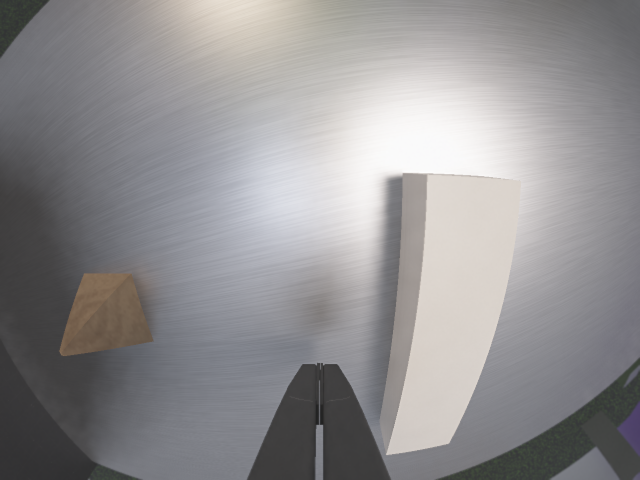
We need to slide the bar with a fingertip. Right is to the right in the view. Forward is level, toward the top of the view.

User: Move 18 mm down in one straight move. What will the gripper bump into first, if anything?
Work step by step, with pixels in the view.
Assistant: Path of the gripper's tip: (320, 373) to (320, 351)
Height above the table: 24 mm to 6 mm
Nothing is in the way.
Answer: Nothing
